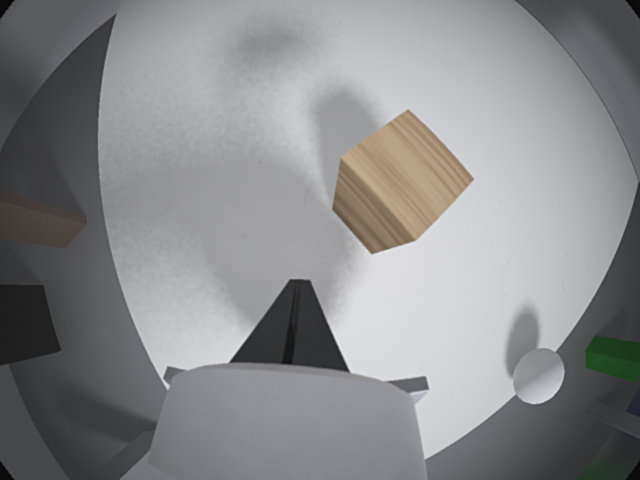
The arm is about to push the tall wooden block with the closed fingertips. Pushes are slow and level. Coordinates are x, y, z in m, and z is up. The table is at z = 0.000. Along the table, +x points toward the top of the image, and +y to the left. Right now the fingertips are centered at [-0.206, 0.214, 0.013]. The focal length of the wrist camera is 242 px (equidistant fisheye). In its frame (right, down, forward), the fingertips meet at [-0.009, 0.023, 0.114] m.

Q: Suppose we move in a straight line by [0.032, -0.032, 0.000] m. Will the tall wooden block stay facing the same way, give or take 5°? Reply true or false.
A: true
